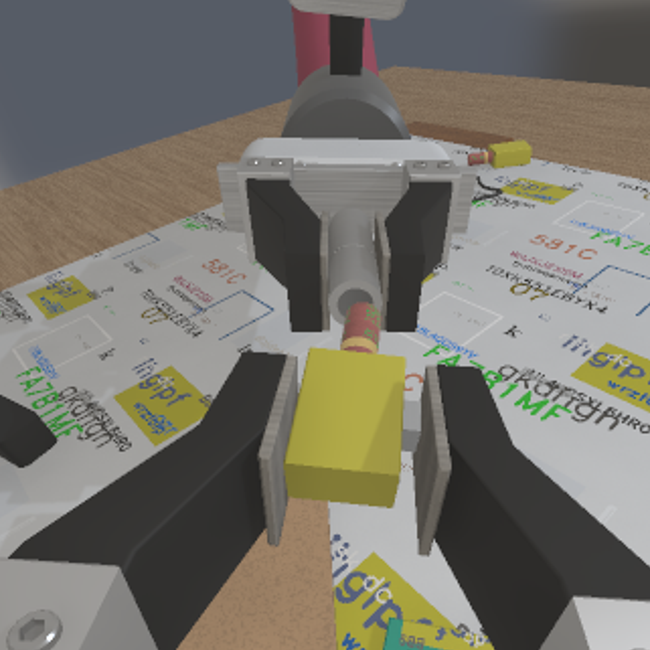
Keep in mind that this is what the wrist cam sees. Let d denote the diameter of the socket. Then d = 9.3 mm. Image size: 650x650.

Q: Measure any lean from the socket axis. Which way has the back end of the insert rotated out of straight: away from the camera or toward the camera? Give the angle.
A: Away from the camera, 8°
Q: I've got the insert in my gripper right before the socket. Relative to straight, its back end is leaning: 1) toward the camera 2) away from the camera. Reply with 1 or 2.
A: 2
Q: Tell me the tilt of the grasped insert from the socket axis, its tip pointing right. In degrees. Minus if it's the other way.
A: 8
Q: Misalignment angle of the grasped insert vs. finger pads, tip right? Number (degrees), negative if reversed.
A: 2
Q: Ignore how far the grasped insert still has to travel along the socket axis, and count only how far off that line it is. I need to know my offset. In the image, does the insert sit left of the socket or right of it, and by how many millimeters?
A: Right of it, 1.8 mm
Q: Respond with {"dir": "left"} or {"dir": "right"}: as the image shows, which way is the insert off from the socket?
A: {"dir": "right"}
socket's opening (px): [355, 304]
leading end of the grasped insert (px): [363, 316]
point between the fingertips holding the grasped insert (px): [358, 405]
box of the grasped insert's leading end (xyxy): [346, 302, 380, 329]
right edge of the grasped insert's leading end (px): [380, 316]
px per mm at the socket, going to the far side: 3.5
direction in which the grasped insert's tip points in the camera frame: [0.09, -0.79, 0.61]
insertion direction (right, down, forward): [-0.04, -0.69, 0.72]
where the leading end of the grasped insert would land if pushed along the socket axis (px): [362, 304]
